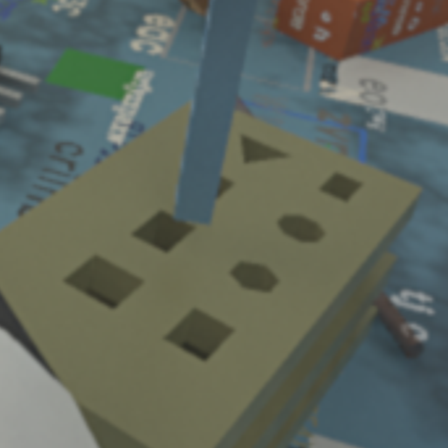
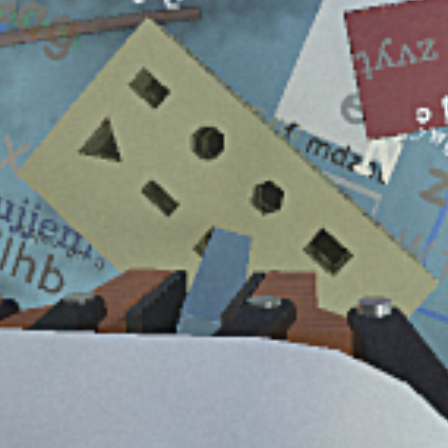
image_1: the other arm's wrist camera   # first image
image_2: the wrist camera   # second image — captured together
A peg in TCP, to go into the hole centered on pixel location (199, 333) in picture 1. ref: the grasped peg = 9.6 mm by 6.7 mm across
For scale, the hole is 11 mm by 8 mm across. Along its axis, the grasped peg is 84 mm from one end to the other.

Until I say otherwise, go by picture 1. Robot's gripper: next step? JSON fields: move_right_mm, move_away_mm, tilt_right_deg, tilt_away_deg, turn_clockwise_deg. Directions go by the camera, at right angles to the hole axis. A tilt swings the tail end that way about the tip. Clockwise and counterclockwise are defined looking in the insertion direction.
{"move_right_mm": 6.4, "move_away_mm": -23.9, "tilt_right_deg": 2, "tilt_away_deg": 6, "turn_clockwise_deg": 26}

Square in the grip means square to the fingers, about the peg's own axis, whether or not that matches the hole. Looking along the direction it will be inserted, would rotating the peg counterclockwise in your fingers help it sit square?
Yes

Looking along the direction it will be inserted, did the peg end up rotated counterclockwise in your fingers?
No
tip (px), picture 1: (193, 206)
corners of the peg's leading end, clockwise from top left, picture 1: (176, 187), (212, 193), (210, 226), (173, 219)
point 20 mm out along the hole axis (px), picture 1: (225, 237)
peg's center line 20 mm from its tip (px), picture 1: (210, 116)
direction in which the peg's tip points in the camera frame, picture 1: [-0.04, 0.82, 0.57]
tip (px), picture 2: (230, 244)
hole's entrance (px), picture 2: (327, 252)
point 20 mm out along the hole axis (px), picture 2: (326, 262)
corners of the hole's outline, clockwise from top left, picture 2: (322, 227), (353, 255), (333, 278), (302, 250)
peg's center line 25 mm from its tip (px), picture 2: (224, 264)
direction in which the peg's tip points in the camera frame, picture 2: [-0.16, -0.13, 0.98]
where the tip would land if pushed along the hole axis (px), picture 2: (234, 241)
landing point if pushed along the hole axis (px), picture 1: (184, 244)

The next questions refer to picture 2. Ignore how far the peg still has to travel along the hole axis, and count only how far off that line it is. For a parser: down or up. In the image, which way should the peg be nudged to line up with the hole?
down

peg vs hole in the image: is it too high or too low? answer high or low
high

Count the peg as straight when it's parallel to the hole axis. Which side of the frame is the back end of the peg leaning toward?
Right

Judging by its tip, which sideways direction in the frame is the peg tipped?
Left
